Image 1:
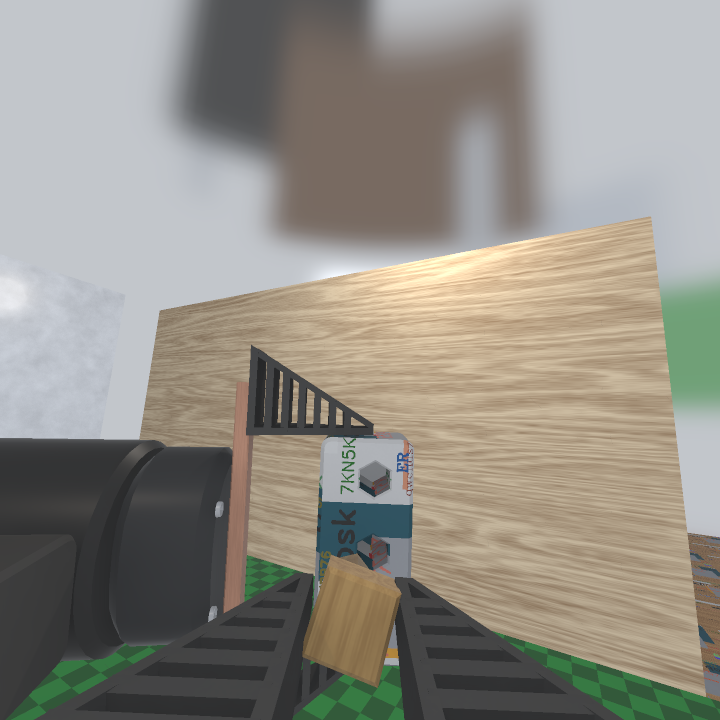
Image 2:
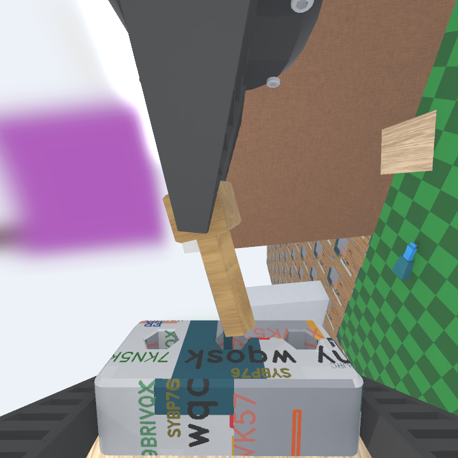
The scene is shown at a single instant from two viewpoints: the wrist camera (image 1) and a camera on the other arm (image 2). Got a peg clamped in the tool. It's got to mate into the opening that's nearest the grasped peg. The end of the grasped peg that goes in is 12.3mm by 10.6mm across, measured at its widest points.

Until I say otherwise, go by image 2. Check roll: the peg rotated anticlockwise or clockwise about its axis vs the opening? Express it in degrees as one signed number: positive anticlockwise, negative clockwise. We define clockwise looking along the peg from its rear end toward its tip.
-17
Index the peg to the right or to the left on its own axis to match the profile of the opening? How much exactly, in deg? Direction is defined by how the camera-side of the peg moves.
right, 17°
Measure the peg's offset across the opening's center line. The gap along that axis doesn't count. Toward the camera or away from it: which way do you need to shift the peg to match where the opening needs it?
Away
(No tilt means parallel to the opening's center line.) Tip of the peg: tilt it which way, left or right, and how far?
15° to the left
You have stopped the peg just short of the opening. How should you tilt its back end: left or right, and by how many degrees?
Right, 15°
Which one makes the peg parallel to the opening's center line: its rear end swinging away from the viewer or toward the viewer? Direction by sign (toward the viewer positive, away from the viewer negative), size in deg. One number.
1
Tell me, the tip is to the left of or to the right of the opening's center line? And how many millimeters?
right, 3 mm
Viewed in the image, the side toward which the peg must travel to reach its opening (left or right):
Left
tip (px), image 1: (351, 572)
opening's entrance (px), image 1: (372, 553)
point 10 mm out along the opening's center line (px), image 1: (373, 567)
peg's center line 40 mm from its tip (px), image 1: (351, 611)
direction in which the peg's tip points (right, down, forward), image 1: [-0.02, 0.35, 0.94]
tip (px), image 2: (238, 326)
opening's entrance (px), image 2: (231, 338)
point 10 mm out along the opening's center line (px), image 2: (231, 313)
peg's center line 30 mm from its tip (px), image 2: (214, 243)
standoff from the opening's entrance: 9 mm
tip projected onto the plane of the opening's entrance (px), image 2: (238, 351)
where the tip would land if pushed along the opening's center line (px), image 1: (352, 559)
